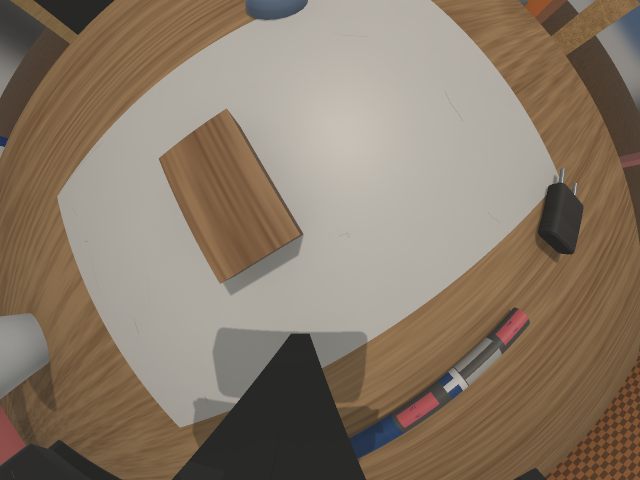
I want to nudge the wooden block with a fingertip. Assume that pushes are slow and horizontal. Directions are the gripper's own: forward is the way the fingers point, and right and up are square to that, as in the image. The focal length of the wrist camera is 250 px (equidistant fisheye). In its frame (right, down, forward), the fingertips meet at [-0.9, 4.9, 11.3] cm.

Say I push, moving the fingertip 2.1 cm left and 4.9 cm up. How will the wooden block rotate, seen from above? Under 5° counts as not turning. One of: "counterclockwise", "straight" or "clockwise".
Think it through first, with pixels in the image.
The push goes from [300, 341] to [251, 240].
In the image, it goes mostly up.
The center of mass is at [228, 194].
The push's line passes through the center of mass.
Pushing up, through the center of mass, slides it with almost no turn.
Answer: straight

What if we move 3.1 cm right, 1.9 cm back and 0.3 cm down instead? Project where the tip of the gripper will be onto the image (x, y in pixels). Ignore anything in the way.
[373, 364]

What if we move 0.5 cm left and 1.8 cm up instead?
[287, 305]

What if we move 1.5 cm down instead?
[302, 367]

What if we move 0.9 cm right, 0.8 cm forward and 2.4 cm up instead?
[318, 290]

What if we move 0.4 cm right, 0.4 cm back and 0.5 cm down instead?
[310, 353]

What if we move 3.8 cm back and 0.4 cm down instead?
[293, 395]
